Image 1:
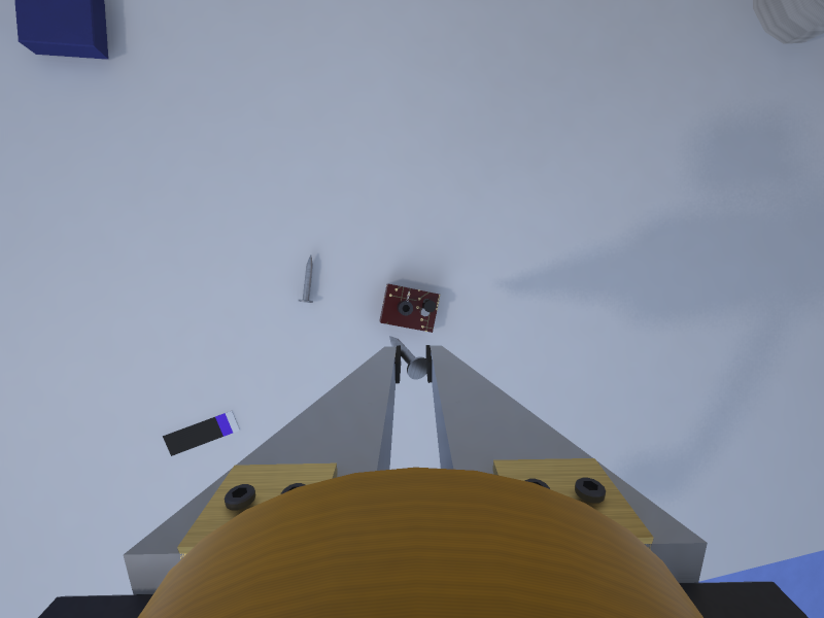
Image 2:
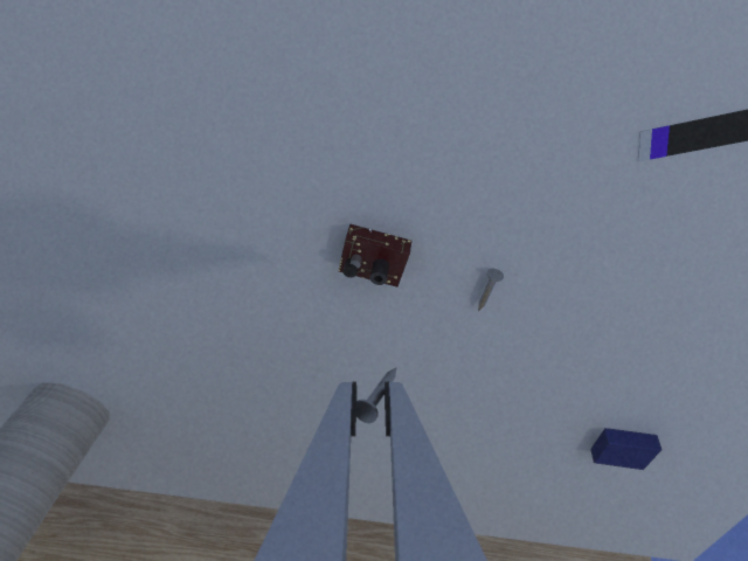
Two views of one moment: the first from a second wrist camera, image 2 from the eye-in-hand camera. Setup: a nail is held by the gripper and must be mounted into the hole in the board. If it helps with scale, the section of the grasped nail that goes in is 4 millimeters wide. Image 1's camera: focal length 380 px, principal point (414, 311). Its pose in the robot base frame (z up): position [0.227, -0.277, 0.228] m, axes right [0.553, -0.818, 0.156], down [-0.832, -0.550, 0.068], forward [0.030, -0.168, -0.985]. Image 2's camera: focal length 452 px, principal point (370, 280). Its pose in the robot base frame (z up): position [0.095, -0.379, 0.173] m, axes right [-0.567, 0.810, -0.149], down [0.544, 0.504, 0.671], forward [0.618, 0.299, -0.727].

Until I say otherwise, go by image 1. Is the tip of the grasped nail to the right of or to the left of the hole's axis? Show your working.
Tip at (390, 336), hole at (406, 308)
Gap along the axis ≈ 58.5 mm
Pushed straight in, it lands at (380, 323)
Its miss has a component of 25.3 px to the left
Scale that way ≈ 1.71 px/mm
Offset = 25.3 / 1.71 = 14.8 mm
=> Left
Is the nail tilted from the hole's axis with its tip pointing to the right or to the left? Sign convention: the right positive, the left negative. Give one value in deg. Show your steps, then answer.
Tip at (390, 336)
20 mm back along its center line: (409, 358)
If it were straight, that would be at (394, 343)
The difference has a component of 14.9 px to the right
At about 2.61 px/mm, that's 14.9 / 2.61 = 5.7 mm
Its tail end leans asin(5.7 / 20) = 17° that way, so its tip points to the left
=> -17
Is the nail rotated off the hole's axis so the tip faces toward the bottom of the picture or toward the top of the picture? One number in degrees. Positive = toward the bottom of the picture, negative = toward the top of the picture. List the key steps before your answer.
Tip at (390, 336)
20 mm back along its center line: (409, 358)
If it were straight, that would be at (394, 343)
The difference has a component of 15.7 px toward the bottom of the picture
At about 2.6 px/mm, that's 15.7 / 2.6 = 6.0 mm
Its tail end leans asin(6.0 / 20) = 17° that way, so its tip points toward the top of the picture
=> -17
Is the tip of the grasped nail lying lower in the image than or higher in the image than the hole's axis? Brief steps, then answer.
Tip at (390, 336), hole at (406, 308)
Gap along the axis ≈ 58.5 mm
Pushed straight in, it lands at (380, 323)
Its miss has a component of 14.4 px toward the bottom of the picture
Scale that way ≈ 1.71 px/mm
Offset = 14.4 / 1.71 = 8.4 mm
=> Lower
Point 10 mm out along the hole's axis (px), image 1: (408, 309)
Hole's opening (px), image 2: (378, 278)
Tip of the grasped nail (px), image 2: (396, 368)
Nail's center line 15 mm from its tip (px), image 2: (380, 389)
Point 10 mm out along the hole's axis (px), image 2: (375, 292)
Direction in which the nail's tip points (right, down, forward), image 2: [0.41, -0.36, 0.84]
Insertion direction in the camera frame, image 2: [0.15, -0.67, 0.73]
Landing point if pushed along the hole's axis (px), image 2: (409, 269)
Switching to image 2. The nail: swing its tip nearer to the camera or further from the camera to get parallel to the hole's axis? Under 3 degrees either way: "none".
Nearer
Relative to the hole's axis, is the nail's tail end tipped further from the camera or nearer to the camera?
Nearer
